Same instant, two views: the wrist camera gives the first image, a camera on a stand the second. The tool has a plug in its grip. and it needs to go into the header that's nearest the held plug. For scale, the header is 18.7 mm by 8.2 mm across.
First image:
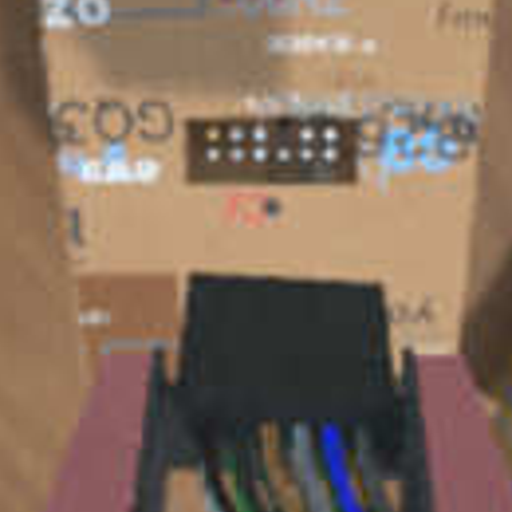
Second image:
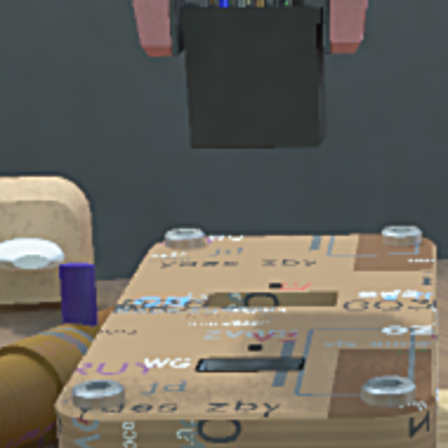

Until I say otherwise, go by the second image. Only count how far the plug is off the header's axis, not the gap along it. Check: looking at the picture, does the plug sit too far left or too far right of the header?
Too far left
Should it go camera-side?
Yes.
